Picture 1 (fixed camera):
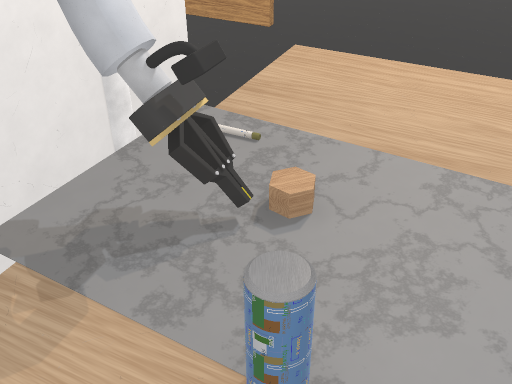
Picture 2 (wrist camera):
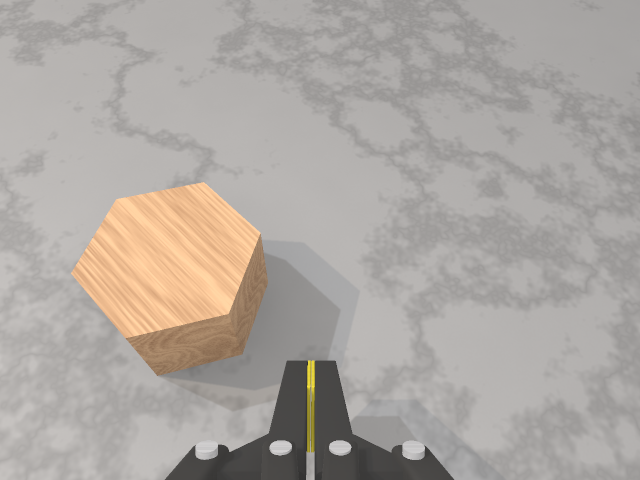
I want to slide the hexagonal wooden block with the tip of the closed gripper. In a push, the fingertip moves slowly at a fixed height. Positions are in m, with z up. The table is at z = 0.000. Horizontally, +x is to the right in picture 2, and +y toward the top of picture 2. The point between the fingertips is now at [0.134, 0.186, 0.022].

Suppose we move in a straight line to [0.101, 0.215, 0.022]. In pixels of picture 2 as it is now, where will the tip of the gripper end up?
[214, 305]

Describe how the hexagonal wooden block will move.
It slides along with almost no turn.

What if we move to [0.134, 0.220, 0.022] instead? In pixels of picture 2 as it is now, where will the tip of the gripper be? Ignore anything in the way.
[311, 290]

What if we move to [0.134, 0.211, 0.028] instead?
[311, 308]
